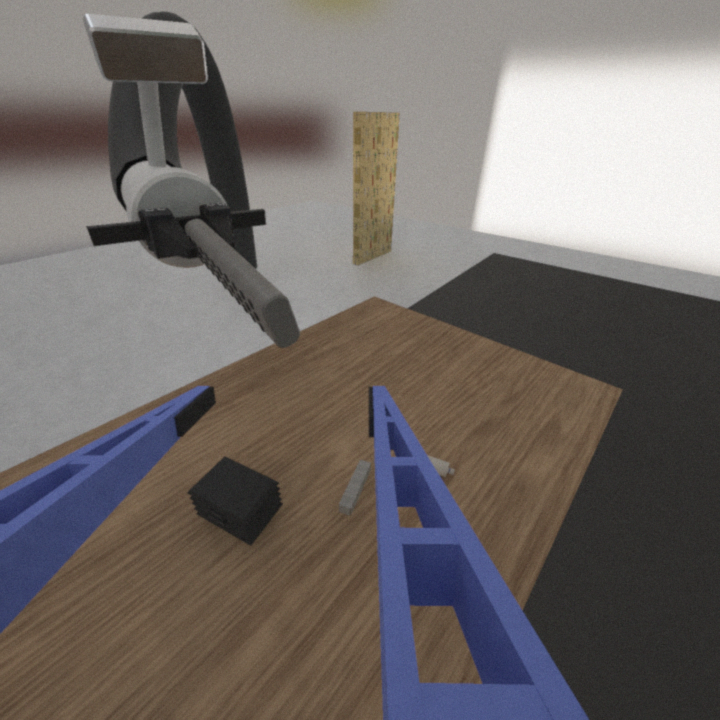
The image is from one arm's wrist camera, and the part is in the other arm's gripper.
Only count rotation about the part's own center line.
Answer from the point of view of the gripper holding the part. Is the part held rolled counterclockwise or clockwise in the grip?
clockwise
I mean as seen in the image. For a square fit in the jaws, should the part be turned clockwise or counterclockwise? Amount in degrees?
clockwise, 16°
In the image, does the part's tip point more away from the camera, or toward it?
toward
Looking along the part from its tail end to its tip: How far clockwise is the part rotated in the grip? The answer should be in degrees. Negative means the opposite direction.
+16
